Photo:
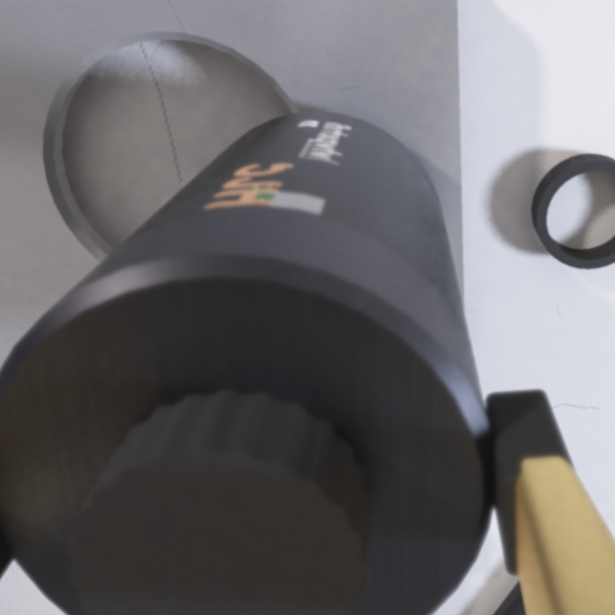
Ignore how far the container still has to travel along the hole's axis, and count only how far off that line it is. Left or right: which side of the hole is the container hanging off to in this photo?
right
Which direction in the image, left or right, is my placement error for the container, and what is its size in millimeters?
Right, 37.3 mm
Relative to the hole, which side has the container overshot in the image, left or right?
Right
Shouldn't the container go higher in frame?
Yes
